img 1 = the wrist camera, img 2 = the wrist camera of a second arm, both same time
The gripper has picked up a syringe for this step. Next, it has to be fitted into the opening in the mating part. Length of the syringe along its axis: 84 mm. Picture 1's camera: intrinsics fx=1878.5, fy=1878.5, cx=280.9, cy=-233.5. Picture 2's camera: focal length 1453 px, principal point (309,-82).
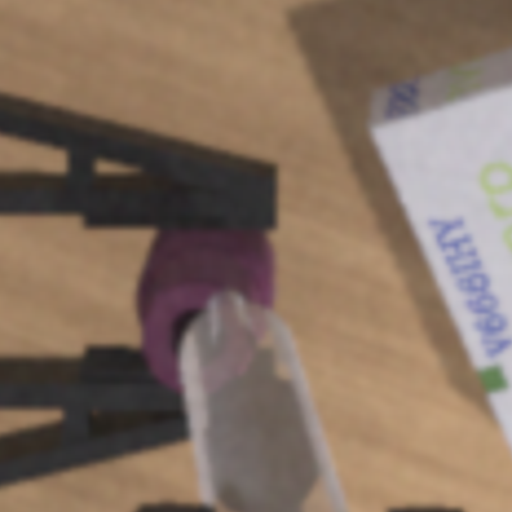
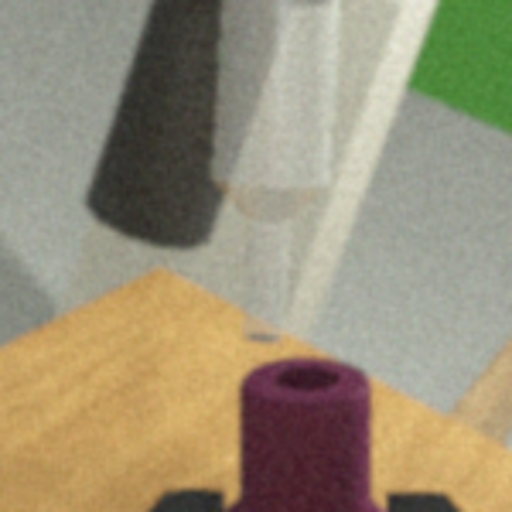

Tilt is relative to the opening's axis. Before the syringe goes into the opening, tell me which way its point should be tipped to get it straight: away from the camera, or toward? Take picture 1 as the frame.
Away
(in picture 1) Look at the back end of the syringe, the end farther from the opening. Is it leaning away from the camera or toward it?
Away
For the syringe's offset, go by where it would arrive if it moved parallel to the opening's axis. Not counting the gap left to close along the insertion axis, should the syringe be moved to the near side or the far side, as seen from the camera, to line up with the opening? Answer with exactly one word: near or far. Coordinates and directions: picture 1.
far
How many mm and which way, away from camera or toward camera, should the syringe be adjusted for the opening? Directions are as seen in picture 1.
3.9 mm away from the camera.
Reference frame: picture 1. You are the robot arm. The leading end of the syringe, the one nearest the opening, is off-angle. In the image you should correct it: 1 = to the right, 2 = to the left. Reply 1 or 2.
1
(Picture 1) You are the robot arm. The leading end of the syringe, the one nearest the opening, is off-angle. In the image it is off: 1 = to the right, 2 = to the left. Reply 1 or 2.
2
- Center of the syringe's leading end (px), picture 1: (225,306)
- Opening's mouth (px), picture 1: (197,337)
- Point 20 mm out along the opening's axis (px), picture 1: (182,414)
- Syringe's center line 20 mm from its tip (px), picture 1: (246,392)
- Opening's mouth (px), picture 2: (306,378)
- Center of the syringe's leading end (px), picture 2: (262,338)
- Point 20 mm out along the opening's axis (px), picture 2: (307,124)
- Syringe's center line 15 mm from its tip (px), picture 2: (272,149)
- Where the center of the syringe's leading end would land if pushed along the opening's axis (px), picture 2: (262,366)
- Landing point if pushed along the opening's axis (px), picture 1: (227,298)
